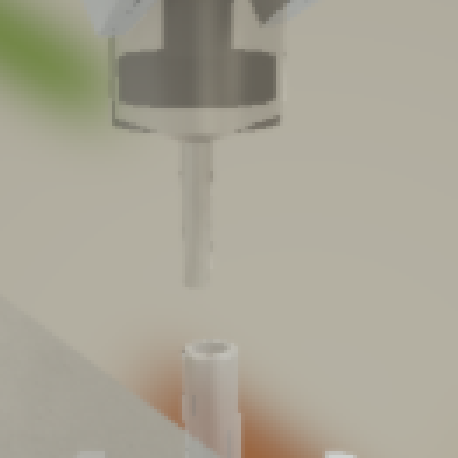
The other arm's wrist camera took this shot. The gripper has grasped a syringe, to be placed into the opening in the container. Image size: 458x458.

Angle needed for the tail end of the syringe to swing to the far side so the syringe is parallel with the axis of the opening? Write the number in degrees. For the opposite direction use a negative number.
3

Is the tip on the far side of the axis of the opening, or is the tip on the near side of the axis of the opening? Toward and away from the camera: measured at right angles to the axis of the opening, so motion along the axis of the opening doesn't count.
far side

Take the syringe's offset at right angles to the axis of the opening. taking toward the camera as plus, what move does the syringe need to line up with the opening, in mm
+7.5 mm
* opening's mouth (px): (210, 347)
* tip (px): (197, 284)
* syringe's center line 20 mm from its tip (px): (196, 150)
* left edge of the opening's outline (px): (191, 348)
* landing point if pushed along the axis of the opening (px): (198, 331)
